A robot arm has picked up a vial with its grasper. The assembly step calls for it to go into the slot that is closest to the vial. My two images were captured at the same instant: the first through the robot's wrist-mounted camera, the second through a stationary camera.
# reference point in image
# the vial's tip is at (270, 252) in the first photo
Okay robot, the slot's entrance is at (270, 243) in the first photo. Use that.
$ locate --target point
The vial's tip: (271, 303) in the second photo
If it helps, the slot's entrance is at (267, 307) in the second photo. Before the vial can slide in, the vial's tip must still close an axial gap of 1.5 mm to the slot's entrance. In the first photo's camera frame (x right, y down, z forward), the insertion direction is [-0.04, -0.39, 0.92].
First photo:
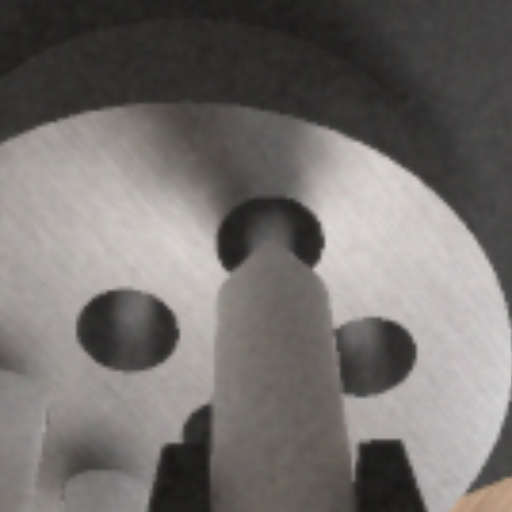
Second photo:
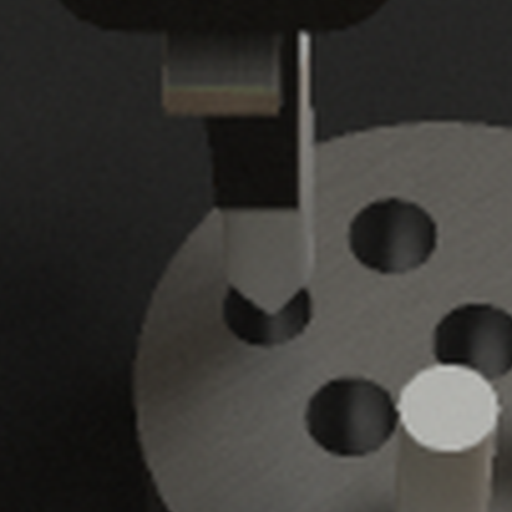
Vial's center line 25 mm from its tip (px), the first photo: (274, 340)
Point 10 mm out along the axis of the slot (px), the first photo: (273, 275)
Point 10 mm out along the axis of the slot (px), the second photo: (266, 280)
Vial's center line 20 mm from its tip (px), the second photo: (268, 250)
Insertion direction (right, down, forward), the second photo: [0.06, 0.40, 0.92]
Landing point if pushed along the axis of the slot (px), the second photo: (271, 307)
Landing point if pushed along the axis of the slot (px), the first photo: (269, 247)
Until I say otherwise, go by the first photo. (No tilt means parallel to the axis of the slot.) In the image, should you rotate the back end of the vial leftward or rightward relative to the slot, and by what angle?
Rightward, 1.6°
